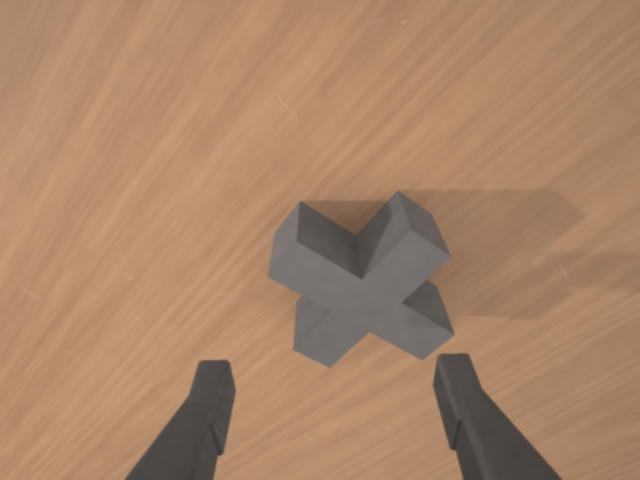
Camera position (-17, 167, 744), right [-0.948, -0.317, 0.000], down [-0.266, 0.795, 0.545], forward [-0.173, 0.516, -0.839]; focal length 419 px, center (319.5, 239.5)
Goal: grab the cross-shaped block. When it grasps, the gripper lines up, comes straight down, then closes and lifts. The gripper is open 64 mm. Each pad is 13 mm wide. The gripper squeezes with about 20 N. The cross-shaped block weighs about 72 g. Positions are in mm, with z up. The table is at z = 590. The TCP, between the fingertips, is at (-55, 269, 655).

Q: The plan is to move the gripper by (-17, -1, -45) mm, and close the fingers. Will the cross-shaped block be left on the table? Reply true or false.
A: false

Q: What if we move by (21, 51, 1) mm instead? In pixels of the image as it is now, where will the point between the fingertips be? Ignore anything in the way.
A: (233, 451)

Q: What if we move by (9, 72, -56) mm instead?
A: (267, 369)

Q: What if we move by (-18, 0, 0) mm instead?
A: (386, 385)

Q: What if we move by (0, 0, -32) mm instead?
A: (331, 305)

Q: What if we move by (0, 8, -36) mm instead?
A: (324, 311)

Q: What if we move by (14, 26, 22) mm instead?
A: (263, 476)

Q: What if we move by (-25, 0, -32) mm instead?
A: (391, 319)
